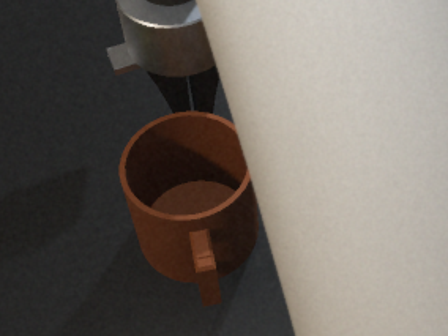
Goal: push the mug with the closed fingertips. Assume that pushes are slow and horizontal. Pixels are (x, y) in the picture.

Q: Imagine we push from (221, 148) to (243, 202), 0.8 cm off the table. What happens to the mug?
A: It slides, and turns clockwise by about 25° (seen from above).
